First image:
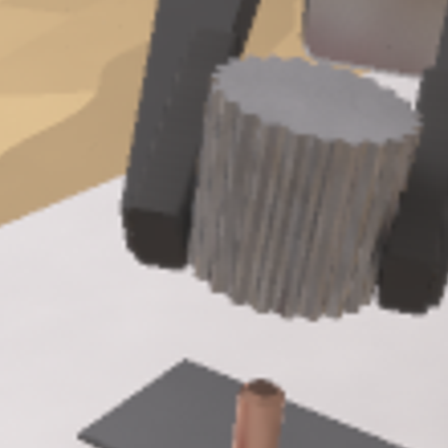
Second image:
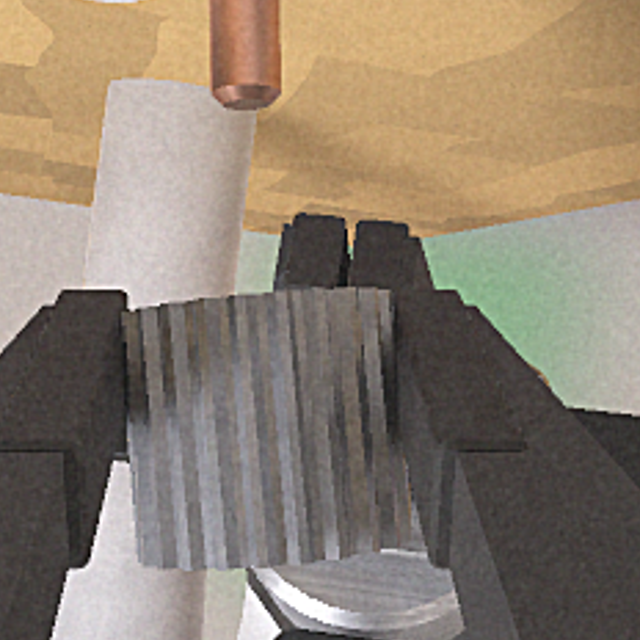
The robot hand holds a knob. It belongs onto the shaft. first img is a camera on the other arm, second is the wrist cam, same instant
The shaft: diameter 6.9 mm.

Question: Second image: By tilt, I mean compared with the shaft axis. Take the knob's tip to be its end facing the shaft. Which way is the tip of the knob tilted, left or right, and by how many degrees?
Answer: Left, 4 degrees
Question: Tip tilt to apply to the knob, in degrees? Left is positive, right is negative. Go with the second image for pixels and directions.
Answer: -4°
